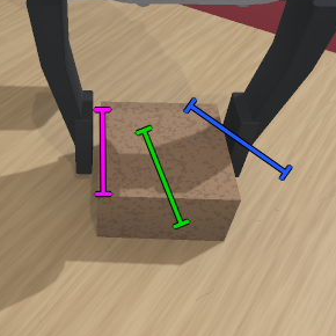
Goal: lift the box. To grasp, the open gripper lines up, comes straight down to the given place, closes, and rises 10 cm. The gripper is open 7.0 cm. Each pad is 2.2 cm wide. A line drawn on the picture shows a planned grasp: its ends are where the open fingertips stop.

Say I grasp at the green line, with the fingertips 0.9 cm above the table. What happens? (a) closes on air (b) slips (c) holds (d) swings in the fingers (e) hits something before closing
e
